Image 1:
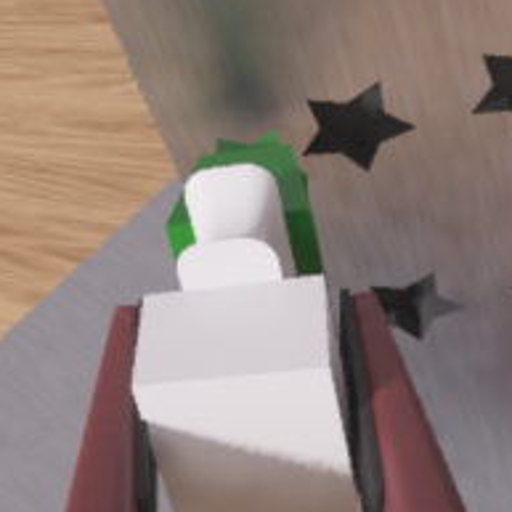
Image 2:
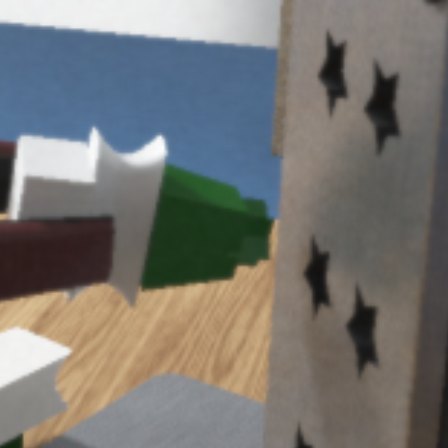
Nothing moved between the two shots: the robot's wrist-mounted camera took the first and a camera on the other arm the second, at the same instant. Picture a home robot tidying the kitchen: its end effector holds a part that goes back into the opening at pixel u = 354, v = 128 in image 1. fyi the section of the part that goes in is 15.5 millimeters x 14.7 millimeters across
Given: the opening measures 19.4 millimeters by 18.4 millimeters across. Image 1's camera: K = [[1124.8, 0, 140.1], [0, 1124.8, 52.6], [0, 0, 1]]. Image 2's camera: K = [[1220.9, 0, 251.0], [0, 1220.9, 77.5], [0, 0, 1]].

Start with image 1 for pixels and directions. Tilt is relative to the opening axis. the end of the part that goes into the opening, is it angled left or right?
right
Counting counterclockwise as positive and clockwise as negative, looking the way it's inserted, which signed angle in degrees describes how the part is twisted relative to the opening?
-6°
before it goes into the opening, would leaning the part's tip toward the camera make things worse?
no
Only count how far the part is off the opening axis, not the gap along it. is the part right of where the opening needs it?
no
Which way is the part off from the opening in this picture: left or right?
left
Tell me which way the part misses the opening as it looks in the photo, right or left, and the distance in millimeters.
Left, 16.3 millimeters
